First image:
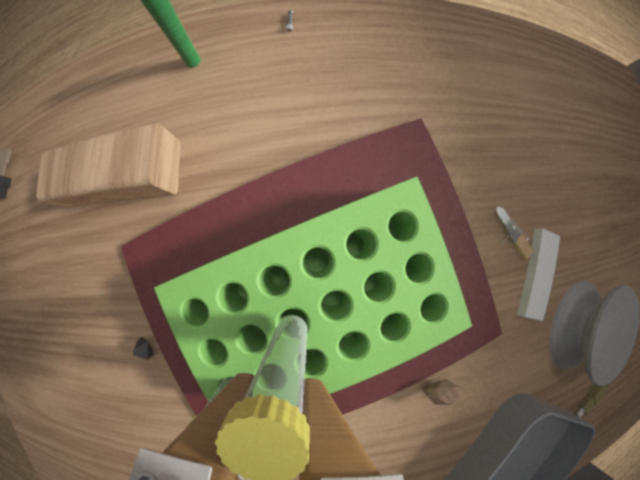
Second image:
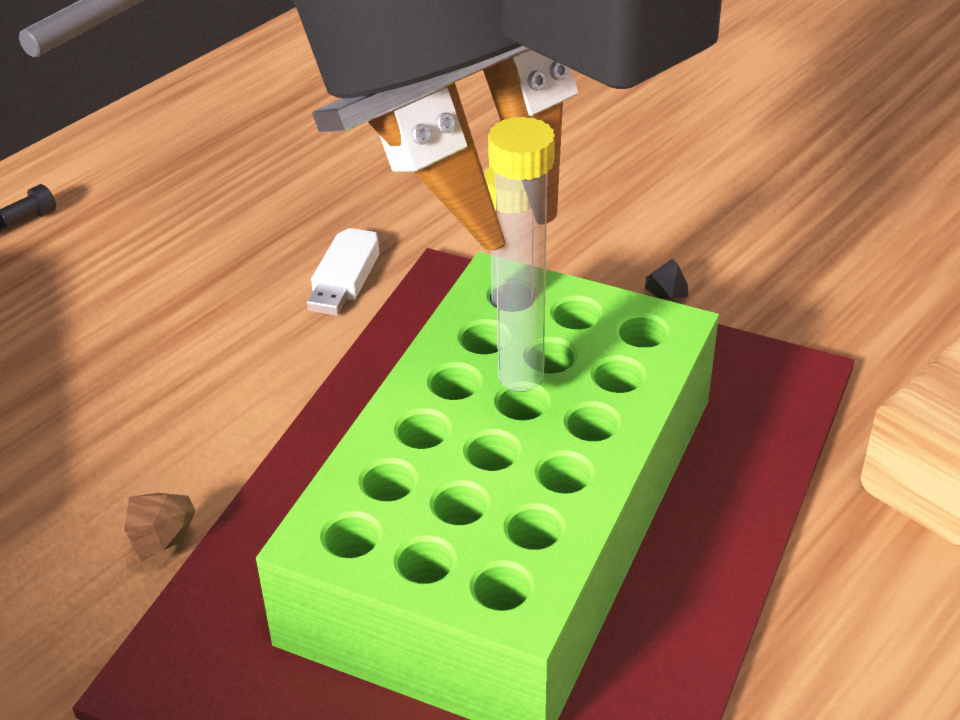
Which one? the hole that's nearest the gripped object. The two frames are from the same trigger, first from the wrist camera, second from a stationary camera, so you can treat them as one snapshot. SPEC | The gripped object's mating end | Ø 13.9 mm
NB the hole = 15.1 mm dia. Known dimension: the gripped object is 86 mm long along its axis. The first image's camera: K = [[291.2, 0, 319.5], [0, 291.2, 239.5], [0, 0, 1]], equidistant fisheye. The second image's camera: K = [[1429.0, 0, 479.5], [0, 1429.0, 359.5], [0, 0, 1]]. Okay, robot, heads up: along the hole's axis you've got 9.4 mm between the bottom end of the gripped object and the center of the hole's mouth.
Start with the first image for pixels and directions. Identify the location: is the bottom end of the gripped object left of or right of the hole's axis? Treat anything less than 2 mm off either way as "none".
none
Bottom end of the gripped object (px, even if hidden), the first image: (292, 329)
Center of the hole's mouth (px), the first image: (292, 323)
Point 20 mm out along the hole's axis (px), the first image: (289, 335)
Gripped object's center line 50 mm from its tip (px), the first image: (280, 375)
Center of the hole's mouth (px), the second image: (522, 400)
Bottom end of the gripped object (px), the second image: (521, 377)
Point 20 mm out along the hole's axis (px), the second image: (522, 351)
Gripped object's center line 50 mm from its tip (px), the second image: (521, 245)
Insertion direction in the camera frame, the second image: [0.02, 0.74, 0.67]
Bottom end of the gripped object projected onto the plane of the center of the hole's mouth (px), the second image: (520, 400)
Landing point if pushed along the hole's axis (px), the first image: (293, 324)
